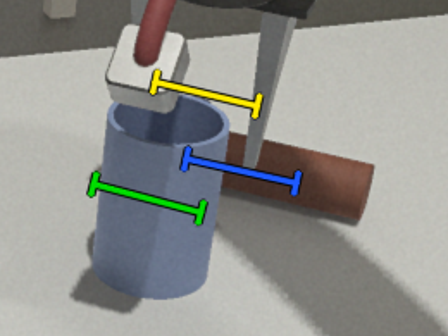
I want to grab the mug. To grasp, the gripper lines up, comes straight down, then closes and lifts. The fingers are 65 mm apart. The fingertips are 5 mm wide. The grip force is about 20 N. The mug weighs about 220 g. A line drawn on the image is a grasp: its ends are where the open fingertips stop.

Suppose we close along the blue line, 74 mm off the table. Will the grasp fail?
No.
